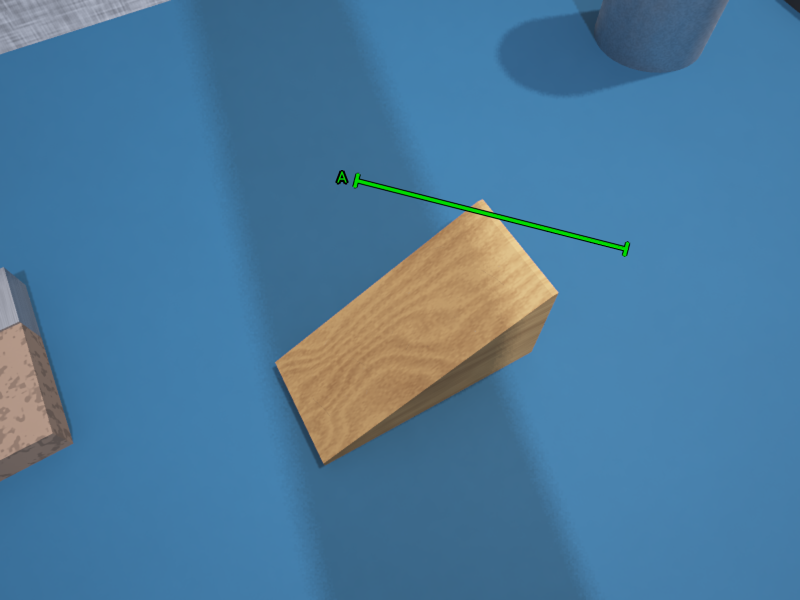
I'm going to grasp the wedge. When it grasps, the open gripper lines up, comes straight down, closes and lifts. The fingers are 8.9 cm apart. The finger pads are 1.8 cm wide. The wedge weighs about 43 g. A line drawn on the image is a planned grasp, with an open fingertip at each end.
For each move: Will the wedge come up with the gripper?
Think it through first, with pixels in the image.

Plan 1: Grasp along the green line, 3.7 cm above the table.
Open fingertips: (356, 180) and (626, 249)
Way in: clear.
The fingers overlap it by 0.4 cm from their tips.
They meet a corner or a slope.
That's too steep for friction to hold.
Answer: No.
